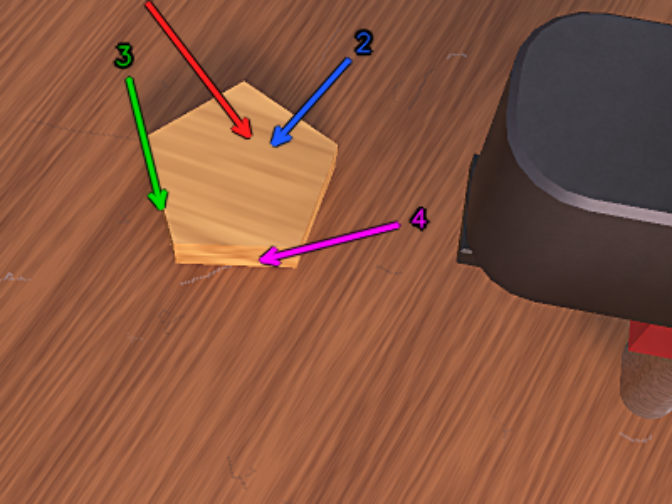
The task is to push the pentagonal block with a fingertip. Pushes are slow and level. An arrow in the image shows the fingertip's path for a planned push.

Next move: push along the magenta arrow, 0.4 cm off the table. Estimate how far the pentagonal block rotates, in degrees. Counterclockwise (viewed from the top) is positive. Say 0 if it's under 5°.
-37
